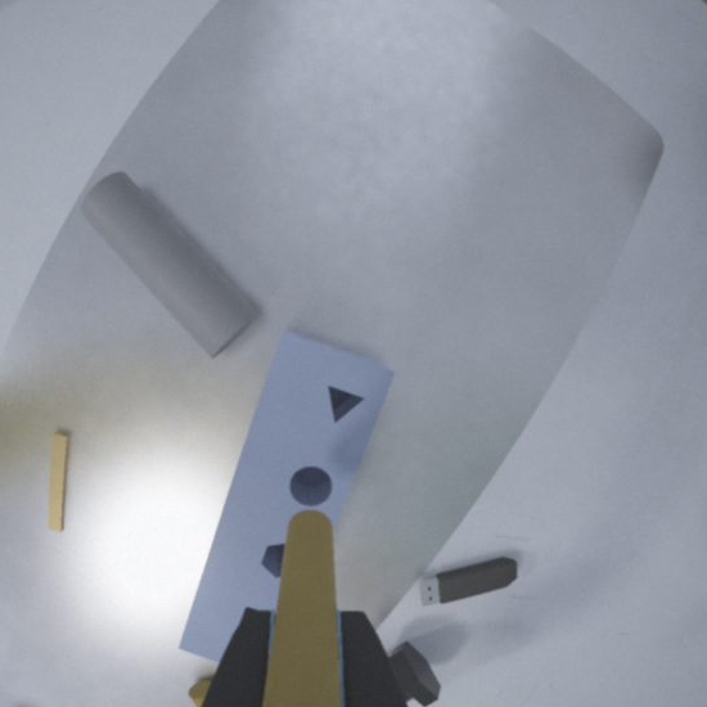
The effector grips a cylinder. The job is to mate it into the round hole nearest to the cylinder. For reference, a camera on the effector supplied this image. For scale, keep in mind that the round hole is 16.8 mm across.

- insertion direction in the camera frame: [0.01, -0.12, 0.99]
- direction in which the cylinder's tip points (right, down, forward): [0.02, -0.17, 0.99]
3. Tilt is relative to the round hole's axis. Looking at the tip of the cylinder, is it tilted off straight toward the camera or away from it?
Toward
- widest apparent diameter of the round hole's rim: 43 px
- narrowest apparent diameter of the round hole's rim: 40 px
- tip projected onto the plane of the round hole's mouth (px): (310, 500)
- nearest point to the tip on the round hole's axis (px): (310, 514)
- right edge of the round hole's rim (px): (332, 486)
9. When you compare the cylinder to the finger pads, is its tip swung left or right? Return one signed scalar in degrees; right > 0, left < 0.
1.4
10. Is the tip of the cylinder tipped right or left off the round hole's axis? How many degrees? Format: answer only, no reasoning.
right, 0.7 degrees
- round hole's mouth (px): (310, 486)
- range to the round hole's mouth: 18.7 cm
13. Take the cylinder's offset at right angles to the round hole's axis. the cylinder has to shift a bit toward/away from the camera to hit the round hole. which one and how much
toward, 6 mm
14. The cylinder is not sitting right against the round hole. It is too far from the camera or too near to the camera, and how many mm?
Too far from the camera, by 6 mm.
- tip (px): (310, 529)
